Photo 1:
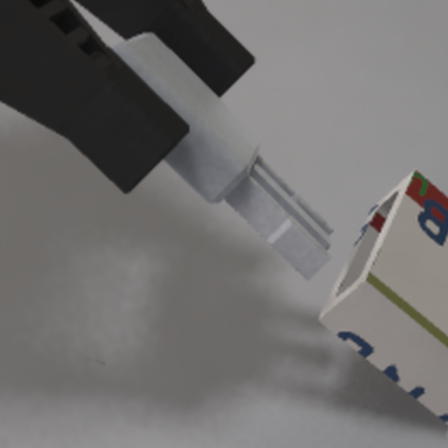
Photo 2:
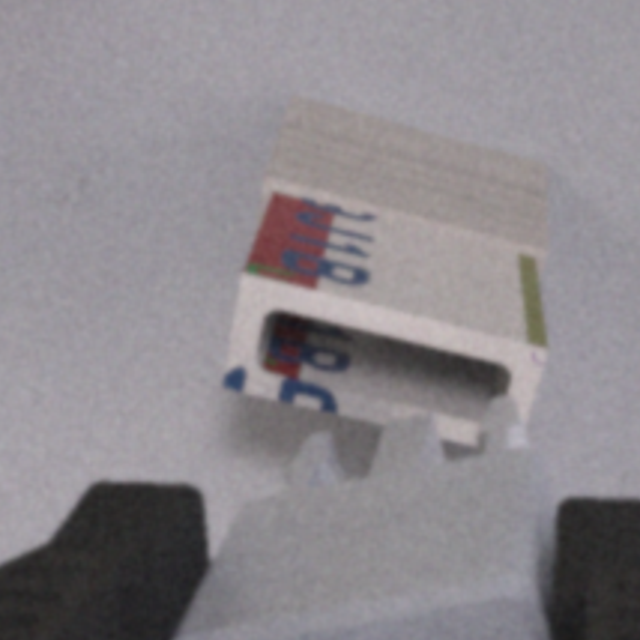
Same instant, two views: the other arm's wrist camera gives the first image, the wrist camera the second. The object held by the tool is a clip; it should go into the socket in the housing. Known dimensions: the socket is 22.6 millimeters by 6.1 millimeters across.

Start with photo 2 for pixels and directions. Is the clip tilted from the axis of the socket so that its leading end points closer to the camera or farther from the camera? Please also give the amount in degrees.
3.3° farther

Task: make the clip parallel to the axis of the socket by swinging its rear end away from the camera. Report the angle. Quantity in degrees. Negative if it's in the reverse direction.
3.3

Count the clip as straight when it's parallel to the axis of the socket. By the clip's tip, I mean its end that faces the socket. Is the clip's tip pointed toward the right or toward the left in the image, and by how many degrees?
Toward the right, 4.5°

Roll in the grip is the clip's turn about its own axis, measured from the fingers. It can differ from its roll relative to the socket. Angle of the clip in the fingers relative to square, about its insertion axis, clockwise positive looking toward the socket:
-14.0°

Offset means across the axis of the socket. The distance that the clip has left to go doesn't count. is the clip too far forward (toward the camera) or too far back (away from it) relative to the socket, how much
too far back, 4.6 mm

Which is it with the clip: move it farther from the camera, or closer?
Move it closer to the camera, 4.6 mm.

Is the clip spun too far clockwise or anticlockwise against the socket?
anticlockwise
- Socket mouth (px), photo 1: (368, 241)
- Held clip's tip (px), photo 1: (321, 253)
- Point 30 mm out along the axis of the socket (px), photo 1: (205, 107)
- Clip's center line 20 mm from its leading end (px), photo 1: (220, 154)
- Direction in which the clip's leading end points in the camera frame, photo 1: [0.70, 0.69, 0.18]
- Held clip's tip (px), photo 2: (416, 438)
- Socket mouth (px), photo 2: (385, 368)
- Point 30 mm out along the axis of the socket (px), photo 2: (368, 529)
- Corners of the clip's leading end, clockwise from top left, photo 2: (307, 435), (513, 393), (525, 441), (322, 481)
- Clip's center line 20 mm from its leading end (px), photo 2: (391, 533)
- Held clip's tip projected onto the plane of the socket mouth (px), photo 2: (417, 418)
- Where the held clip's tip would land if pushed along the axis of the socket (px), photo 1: (344, 272)
